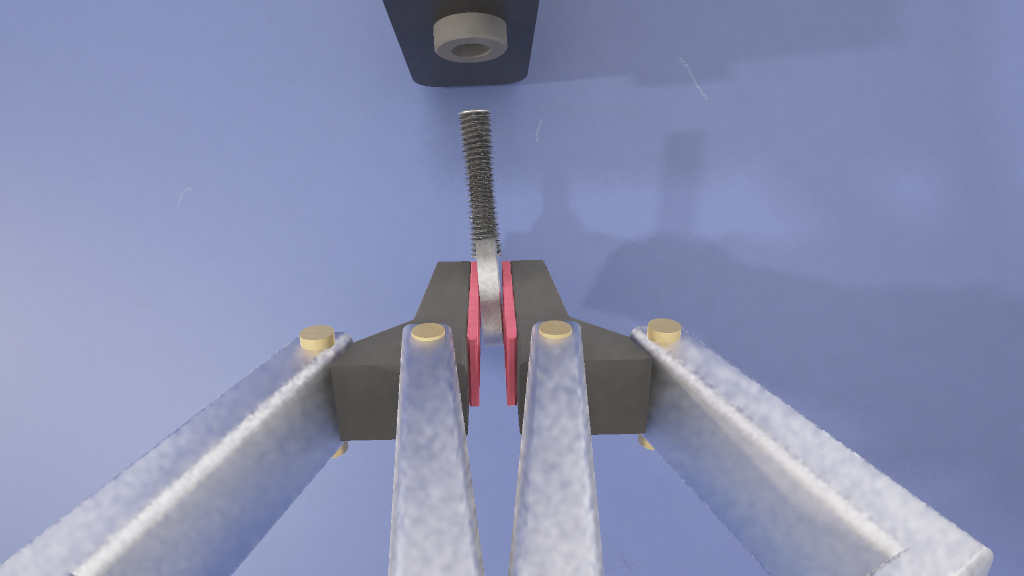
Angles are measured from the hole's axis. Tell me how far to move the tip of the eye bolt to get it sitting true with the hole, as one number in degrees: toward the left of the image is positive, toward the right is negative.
-2°

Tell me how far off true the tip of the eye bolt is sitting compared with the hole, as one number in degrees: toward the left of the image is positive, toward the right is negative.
2°

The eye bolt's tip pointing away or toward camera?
toward

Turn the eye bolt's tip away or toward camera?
away

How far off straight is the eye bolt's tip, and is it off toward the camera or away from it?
8°, toward the camera
